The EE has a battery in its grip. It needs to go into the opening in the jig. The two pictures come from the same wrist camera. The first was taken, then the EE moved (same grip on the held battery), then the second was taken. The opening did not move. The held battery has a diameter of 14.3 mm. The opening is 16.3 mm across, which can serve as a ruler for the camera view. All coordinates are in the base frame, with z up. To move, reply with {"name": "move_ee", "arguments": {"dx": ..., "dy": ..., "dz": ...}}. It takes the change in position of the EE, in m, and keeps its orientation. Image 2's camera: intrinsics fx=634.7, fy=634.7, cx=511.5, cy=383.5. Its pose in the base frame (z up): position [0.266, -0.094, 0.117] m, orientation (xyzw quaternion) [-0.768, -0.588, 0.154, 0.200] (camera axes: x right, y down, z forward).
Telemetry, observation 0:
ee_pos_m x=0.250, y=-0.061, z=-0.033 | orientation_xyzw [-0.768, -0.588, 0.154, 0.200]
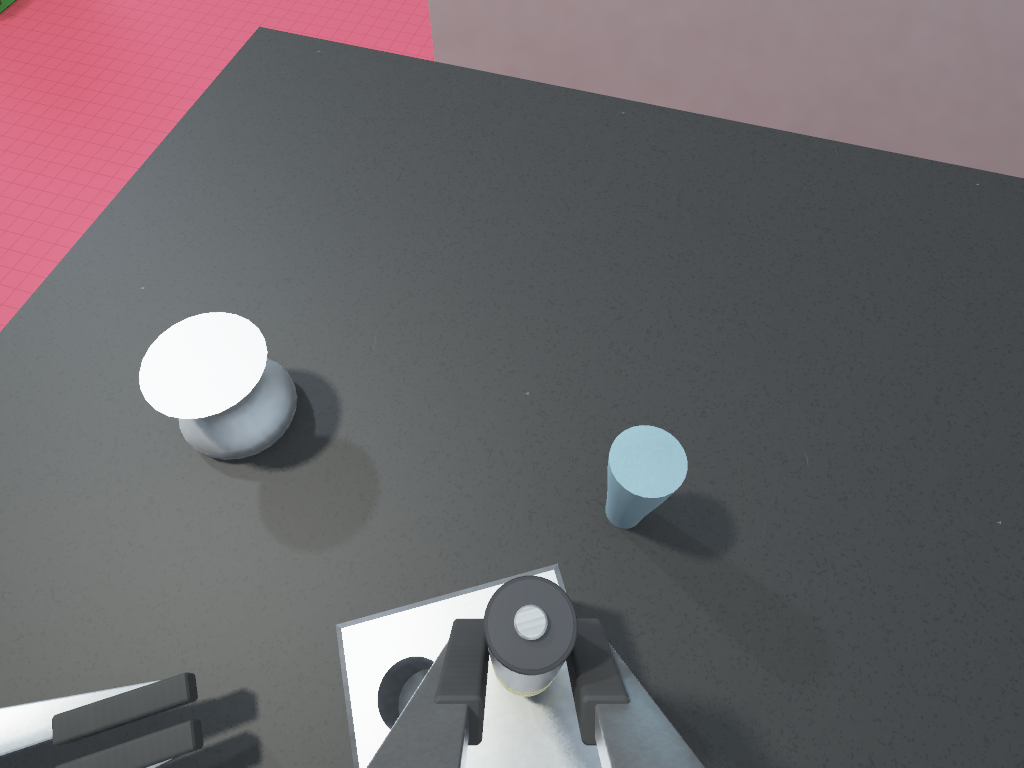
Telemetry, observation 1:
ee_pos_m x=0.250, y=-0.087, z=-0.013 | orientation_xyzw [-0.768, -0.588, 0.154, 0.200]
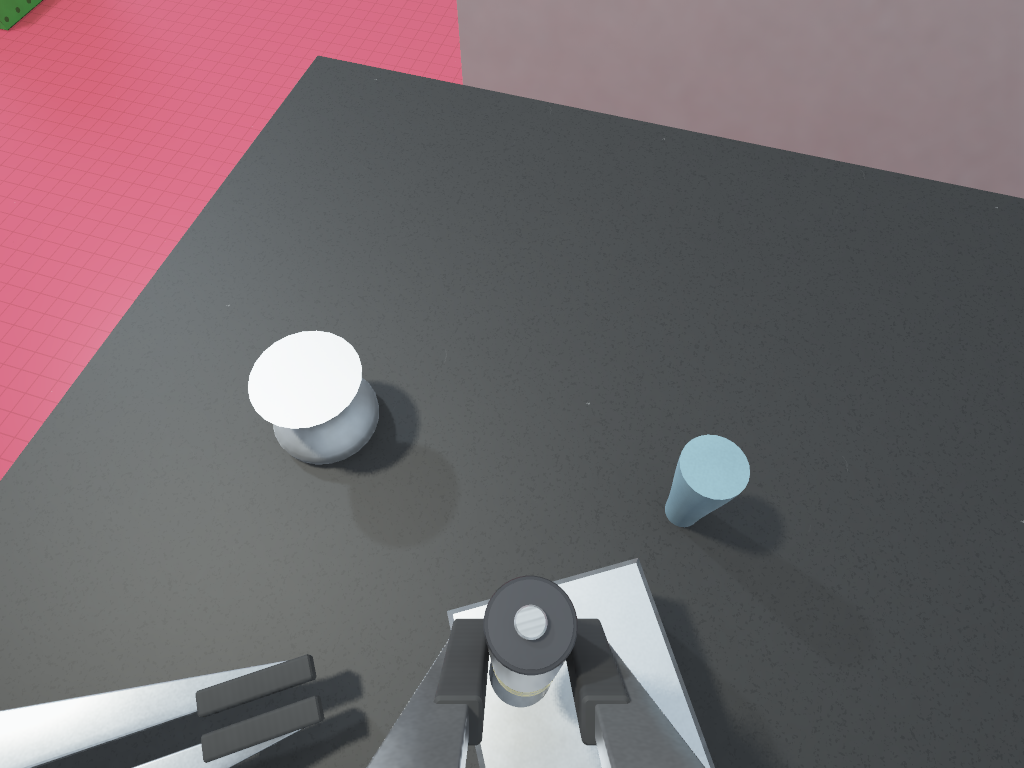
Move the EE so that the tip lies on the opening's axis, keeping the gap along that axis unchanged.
{"name": "move_ee", "arguments": {"dx": 0.000, "dy": -0.001, "dz": 0.000}}

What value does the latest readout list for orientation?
[-0.768, -0.588, 0.154, 0.200]

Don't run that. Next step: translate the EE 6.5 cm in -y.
{"name": "move_ee", "arguments": {"dx": 0.000, "dy": -0.065, "dz": 0.000}}
